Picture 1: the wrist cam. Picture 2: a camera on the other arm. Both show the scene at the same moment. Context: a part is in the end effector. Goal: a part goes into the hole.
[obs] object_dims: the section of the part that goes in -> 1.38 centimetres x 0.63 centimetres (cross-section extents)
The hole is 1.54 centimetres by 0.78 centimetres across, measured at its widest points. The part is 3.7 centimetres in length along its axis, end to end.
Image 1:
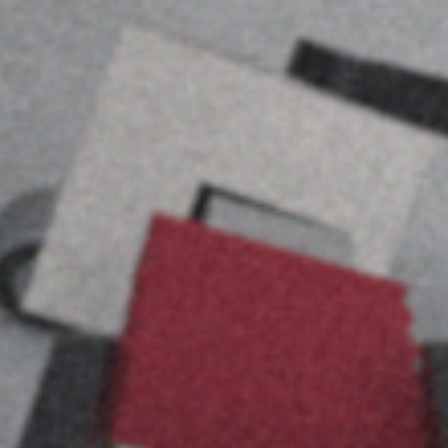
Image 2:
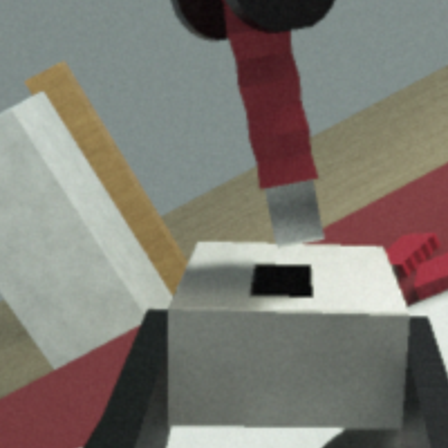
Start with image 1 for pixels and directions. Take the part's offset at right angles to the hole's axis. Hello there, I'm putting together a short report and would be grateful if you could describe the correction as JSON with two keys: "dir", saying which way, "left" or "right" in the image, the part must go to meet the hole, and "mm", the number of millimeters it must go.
{"dir": "left", "mm": 0.7}
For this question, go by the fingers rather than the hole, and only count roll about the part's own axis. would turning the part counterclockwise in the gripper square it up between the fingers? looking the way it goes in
yes
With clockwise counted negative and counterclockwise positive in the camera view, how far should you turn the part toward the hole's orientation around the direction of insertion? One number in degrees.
-3°
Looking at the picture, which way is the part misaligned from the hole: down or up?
Up
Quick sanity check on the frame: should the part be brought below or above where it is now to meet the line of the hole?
Below
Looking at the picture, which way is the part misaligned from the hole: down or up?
Up
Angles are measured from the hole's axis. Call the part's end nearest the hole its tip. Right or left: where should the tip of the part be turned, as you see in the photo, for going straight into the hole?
left
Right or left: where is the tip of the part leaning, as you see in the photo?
right
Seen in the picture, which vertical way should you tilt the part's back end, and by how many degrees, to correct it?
Up, 12°
